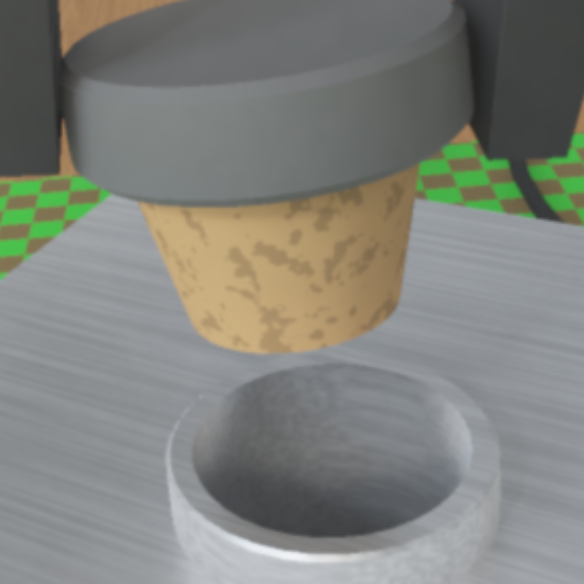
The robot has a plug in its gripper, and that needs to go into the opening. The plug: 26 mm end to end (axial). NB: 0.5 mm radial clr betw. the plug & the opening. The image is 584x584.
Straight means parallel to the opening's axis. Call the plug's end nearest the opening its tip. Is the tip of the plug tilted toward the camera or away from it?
toward

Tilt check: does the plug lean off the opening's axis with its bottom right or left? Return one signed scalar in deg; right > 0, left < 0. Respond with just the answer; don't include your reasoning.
3

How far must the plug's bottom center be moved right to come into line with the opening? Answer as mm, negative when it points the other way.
2.3

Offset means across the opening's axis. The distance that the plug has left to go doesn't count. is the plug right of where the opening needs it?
no

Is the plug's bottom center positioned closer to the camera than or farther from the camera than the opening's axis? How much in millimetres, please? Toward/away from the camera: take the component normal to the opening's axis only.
farther, 1.5 mm

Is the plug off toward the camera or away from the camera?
away from the camera

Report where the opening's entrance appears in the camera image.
(329, 442)

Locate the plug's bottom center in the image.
(294, 302)

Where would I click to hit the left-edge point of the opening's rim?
(192, 449)

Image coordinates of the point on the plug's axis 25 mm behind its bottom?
(256, 34)

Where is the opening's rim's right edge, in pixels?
(470, 435)

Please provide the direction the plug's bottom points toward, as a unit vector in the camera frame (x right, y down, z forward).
[0.15, 0.95, 0.28]

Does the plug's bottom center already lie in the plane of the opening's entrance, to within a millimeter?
no

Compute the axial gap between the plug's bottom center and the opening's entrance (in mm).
14.2 mm

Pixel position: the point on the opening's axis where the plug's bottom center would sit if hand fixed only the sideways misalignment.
(320, 310)

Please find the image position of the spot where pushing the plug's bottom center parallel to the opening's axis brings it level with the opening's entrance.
(304, 433)
